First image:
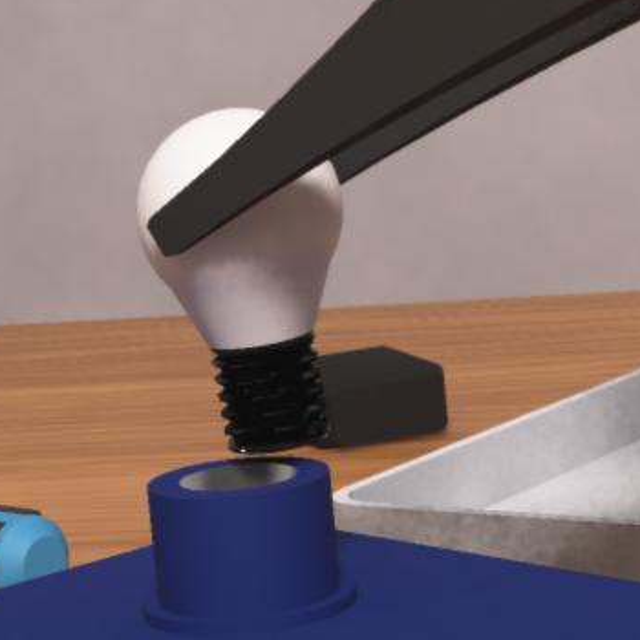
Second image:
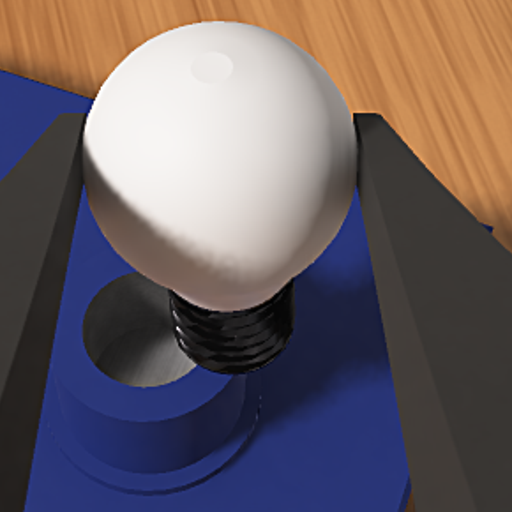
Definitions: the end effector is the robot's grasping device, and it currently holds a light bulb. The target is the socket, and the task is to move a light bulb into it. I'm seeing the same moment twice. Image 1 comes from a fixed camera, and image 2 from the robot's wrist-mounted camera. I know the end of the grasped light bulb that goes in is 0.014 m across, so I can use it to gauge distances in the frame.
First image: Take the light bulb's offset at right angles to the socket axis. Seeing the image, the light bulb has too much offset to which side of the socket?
The right

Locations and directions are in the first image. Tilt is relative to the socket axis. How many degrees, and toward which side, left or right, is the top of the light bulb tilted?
4 degrees, left

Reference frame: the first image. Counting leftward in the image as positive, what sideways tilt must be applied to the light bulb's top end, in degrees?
-4°

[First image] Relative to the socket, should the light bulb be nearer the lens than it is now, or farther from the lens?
Nearer

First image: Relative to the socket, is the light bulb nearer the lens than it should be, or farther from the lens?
Farther
